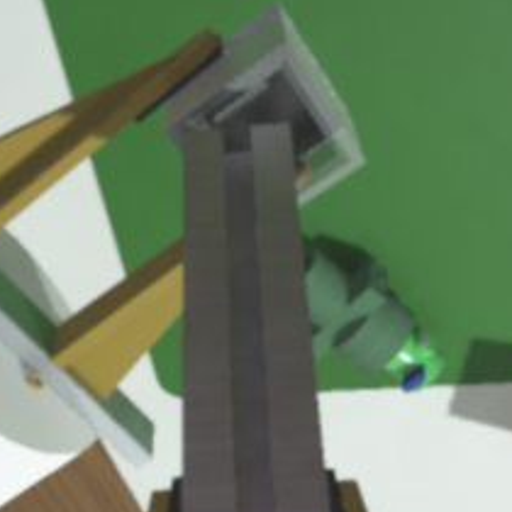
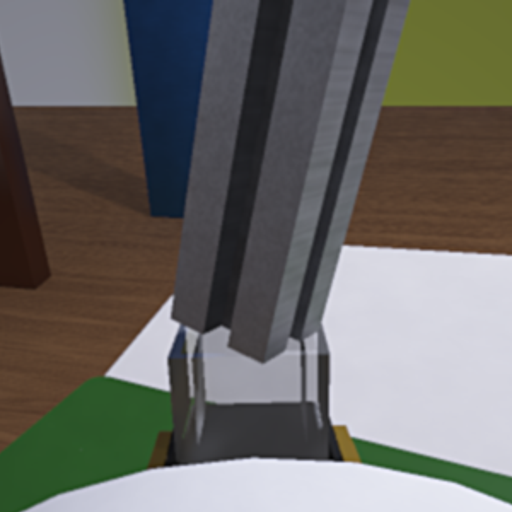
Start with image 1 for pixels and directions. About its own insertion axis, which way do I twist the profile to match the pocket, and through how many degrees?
Counterclockwise, through 32 degrees.
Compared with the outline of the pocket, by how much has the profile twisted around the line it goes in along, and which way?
Clockwise, 32°.
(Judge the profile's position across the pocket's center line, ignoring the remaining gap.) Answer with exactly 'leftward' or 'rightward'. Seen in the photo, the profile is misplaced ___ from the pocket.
leftward
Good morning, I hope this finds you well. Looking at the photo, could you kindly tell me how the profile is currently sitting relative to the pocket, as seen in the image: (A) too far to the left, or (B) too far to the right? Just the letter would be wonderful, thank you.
A
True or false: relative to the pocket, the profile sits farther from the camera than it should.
True
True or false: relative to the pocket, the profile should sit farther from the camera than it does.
False
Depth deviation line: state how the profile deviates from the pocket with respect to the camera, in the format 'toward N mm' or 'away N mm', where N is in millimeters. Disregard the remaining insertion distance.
away 2.8 mm
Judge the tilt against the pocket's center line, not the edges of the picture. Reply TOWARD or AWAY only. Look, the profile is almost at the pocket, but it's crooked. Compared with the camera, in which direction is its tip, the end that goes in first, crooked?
TOWARD
